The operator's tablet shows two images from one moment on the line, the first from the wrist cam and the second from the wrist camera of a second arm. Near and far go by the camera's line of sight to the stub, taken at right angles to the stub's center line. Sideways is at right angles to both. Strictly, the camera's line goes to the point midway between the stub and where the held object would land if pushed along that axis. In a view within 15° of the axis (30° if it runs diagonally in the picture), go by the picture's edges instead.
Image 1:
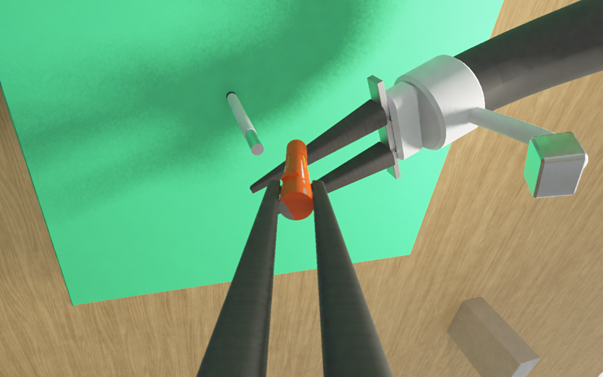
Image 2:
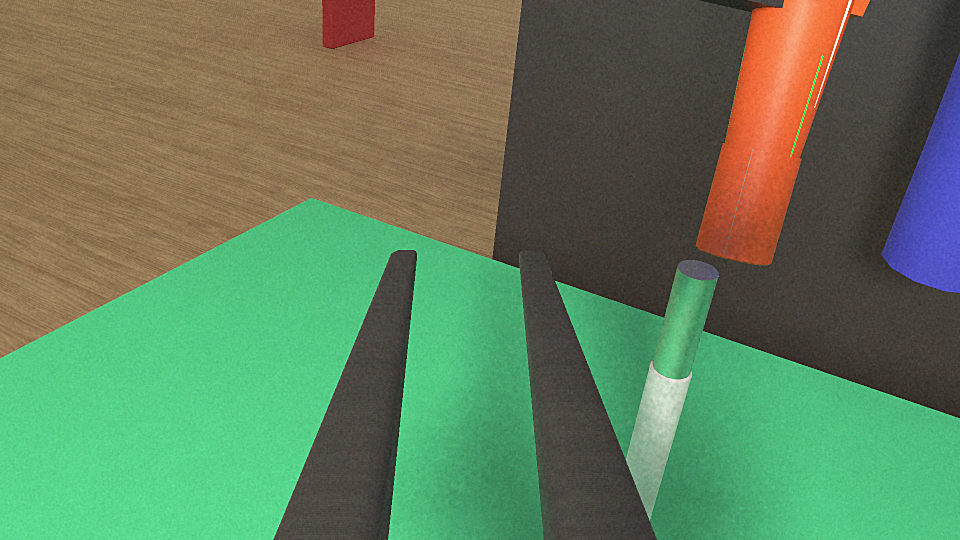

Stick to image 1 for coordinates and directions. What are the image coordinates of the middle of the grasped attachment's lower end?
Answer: [296, 148]
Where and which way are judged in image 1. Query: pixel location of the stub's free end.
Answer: [257, 149]
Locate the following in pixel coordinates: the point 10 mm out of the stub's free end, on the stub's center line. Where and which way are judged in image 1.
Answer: [260, 155]
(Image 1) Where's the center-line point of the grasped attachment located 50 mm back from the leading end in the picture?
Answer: [296, 187]
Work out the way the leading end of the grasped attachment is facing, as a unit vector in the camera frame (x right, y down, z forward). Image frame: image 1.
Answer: [-0.01, -0.54, 0.84]
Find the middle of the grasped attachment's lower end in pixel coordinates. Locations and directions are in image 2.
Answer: [732, 255]
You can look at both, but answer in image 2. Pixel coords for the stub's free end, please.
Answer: [698, 270]
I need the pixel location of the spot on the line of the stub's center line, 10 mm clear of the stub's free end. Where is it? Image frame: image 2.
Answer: [708, 231]
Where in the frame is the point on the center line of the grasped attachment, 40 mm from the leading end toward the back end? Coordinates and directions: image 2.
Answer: [793, 37]
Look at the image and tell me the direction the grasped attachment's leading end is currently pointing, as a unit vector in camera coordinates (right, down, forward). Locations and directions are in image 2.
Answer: [-0.19, 0.96, 0.23]
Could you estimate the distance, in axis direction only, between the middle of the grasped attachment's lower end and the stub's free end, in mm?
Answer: 17.1 mm
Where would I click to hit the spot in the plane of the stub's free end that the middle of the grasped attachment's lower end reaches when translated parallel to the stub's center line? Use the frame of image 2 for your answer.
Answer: [710, 329]
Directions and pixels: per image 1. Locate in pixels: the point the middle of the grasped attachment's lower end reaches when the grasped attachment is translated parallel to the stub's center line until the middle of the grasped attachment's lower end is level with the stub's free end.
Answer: [289, 138]
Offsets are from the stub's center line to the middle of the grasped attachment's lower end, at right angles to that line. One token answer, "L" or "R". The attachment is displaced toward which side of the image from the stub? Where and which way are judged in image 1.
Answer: R
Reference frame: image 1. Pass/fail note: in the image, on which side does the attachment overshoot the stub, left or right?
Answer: Right
